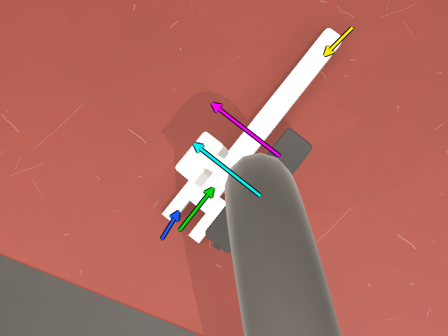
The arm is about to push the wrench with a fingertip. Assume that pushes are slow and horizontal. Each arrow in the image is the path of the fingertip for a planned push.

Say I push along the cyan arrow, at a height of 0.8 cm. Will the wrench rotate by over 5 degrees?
Yes

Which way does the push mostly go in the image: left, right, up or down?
left
